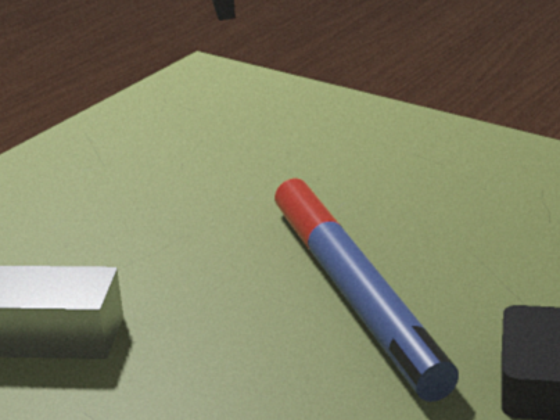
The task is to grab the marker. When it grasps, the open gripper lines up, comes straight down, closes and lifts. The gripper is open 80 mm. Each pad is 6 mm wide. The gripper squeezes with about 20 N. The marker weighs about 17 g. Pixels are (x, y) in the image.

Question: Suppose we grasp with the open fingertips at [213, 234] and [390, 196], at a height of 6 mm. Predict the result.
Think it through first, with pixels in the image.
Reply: Way in: clear.
The fingers overlap it by 10 mm from their tips.
Width at the pads: 15 mm
Once gripped, the pads press on it head-on.
Weight: about 17 g
Center of mass: [355, 275], 55 mm horizontally from the middle of where it's gripped
The pads can hold that.
Answer: It's held firmly, and lifts cleanly.
